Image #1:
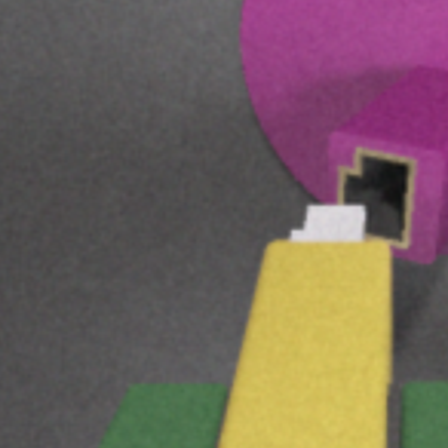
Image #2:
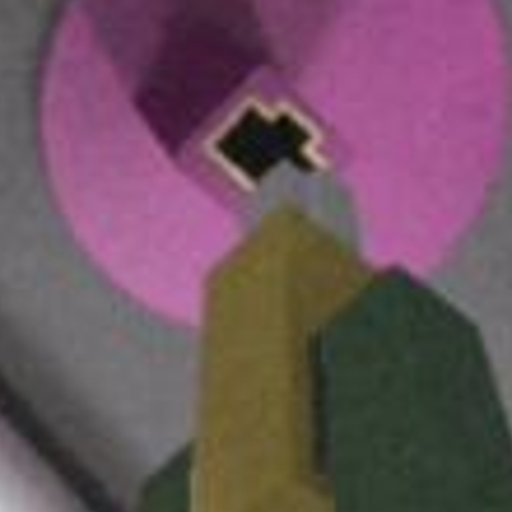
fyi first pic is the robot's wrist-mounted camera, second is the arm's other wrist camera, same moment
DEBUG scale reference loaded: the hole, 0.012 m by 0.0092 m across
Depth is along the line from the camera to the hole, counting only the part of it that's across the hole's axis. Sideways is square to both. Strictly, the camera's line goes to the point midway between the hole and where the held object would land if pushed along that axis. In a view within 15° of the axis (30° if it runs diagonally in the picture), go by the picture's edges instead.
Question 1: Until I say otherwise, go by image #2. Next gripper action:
Swing the grasped item's back end 13° right and 15° up in the image, pivoting on its tip. Turn it 5° clockwise, as seen from its back end. Shift the grasped item 1.3 mm up in the image. Then push it straight in.
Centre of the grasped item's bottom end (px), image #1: [338, 247]
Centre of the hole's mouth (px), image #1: [382, 198]
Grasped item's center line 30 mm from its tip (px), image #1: [321, 386]
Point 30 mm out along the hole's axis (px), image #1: [286, 301]
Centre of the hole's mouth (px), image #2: [266, 156]
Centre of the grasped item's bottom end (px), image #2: [303, 206]
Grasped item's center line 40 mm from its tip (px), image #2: [309, 440]
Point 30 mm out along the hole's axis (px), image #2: [333, 229]
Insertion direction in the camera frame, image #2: [-0.25, -0.45, 0.86]
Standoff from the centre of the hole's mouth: 17.2 mm
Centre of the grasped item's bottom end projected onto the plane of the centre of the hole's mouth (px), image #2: [267, 167]
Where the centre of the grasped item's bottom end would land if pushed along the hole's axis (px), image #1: [388, 193]
